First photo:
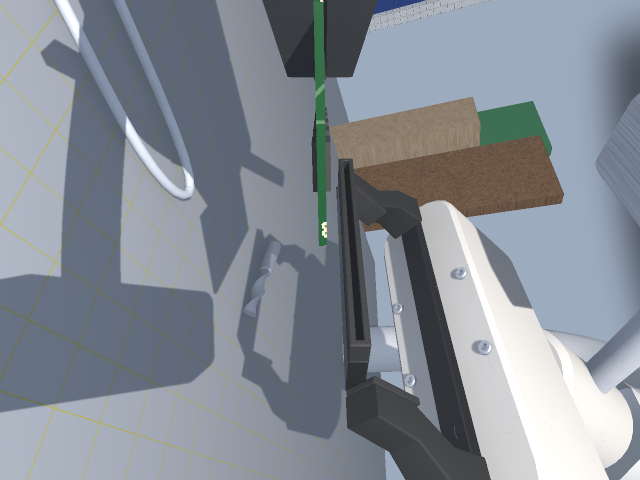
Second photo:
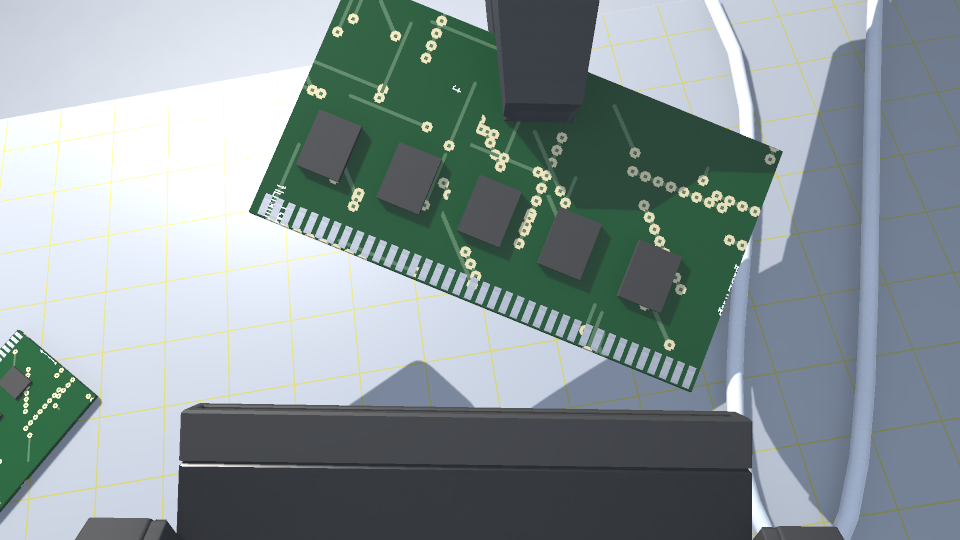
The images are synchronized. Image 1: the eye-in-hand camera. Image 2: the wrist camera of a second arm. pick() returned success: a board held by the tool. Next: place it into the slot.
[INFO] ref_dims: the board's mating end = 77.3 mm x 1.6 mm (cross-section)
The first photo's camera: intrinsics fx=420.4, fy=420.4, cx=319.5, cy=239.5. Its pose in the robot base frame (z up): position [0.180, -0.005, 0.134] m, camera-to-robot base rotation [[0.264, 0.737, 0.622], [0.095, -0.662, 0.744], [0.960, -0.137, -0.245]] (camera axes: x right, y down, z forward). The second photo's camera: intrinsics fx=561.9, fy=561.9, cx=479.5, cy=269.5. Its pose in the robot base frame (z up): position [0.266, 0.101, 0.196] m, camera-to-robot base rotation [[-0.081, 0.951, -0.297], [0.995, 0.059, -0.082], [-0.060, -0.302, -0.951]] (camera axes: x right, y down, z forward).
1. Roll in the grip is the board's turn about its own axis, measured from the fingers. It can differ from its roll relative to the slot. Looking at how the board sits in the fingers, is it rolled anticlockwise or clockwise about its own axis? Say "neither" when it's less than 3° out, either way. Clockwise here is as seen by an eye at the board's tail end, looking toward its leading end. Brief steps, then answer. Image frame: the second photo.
Across its leading end, its midline runs from (259, 217) to (679, 388)
Square in the fingers, that would run from (259, 216) to (679, 388)
So it's rolled about 0°
Answer: neither
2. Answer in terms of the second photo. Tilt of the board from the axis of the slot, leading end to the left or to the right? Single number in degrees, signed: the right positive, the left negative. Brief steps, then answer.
Leading end at (469, 302)
30 mm back along its center line: (538, 134)
If it were straight, that would be at (473, 120)
The difference has a component of 65.3 px to the right
At about 6.05 px/mm, that's 65.3 / 6.05 = 10.8 mm
Its tail end leans asin(10.8 / 30) = 21° that way, so its leading end points to the left
Answer: -21
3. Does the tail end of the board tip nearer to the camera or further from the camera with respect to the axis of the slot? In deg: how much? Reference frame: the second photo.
Further, 1°
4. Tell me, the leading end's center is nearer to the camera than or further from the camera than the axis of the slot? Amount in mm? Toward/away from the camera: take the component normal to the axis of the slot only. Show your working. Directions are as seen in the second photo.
The second photo: leading end at (469, 302), slot at (468, 410)
The first photo: leading end at (322, 191), slot at (351, 230)
Let g be the gap along the axis, d the offset away from the second photo's camera, and s the offset to the right in the second photo
s ≈ -0.2 mm
In the second photo it looks 17.1 mm out along the axis: 0.98 g + 0.21 d = 17.1
In the first photo it looks -9.0 mm across the axis (right is positive): -0.99 d - 0.1 s = -9.0
Solving: g = 15.5 mm, d = 9.1 mm
Answer: Further, 9.1 mm
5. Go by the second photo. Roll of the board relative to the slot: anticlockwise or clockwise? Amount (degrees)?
0°
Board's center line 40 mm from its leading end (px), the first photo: (319, 34)
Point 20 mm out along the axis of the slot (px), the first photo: (355, 177)
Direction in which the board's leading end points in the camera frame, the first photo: [0.02, 0.92, 0.39]
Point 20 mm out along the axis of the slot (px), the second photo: (471, 273)
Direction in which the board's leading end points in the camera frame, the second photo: [-0.38, 0.92, -0.06]
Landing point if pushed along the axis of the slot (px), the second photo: (467, 398)
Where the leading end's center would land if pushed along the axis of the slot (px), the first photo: (322, 231)
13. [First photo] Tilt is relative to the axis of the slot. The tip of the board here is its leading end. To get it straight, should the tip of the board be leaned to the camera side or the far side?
Lean it 21° to the far side.
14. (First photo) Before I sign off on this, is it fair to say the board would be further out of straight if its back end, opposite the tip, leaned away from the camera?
Yes
